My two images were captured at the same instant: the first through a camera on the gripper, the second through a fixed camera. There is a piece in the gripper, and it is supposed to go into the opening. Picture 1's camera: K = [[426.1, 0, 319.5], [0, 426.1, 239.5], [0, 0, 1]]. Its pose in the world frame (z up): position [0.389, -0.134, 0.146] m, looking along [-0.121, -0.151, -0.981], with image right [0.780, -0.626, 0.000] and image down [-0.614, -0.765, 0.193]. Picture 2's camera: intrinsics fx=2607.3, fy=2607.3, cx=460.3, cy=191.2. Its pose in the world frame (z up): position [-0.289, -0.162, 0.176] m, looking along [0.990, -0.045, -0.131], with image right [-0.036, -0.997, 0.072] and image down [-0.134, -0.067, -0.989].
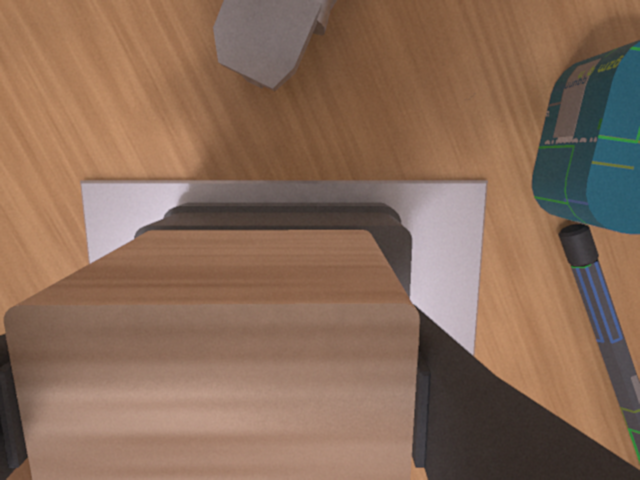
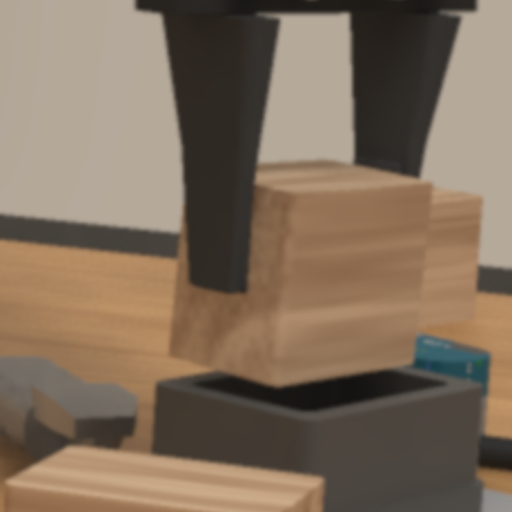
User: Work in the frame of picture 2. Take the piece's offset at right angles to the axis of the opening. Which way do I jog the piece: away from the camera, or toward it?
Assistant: toward

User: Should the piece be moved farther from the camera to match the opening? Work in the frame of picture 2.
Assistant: No

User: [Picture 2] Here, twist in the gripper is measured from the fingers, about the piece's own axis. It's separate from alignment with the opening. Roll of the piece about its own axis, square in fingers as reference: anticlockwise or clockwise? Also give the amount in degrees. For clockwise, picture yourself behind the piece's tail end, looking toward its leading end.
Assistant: 0.0 degrees

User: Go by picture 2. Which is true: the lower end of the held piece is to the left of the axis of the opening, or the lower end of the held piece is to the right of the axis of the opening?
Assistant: Left

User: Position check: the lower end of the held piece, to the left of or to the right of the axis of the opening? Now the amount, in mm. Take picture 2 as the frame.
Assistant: 7.8 mm left

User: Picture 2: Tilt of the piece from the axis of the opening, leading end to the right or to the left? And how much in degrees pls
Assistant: 2.2 degrees left

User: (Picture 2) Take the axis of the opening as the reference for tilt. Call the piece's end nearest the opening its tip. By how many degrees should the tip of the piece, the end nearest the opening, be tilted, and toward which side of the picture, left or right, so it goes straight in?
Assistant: 2.2° to the right

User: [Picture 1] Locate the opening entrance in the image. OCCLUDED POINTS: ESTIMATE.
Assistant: [275, 322]

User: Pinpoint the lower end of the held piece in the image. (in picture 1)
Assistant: [259, 302]

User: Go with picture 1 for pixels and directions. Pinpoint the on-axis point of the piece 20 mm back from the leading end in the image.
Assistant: [247, 338]

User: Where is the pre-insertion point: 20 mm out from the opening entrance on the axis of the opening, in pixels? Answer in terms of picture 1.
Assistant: [265, 357]

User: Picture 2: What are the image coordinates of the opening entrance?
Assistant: [322, 383]

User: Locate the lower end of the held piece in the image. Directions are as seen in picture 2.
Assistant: [292, 359]

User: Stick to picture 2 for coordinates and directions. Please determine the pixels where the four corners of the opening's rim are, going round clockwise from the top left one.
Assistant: [186, 383], [335, 357], [454, 383], [307, 413]

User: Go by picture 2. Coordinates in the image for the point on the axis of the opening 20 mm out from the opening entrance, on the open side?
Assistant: [327, 305]

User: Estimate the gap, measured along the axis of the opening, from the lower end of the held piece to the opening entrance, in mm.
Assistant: 5.3

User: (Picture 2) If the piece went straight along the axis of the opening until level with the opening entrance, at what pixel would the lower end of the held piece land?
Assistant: [291, 379]

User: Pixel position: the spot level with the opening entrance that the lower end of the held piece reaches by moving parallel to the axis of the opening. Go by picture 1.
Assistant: [262, 295]

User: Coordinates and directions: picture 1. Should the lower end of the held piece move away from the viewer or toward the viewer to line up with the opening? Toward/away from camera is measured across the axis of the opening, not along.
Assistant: Away

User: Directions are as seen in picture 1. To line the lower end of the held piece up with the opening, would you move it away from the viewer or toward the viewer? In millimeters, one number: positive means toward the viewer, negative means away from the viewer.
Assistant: -6.2

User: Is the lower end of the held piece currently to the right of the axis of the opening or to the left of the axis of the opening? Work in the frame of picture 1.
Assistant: Left

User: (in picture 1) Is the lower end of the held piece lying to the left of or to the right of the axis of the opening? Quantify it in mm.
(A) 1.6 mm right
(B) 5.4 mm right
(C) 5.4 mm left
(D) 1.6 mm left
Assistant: C

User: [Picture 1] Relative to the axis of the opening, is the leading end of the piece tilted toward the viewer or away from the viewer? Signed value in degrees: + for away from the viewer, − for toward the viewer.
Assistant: -1.8
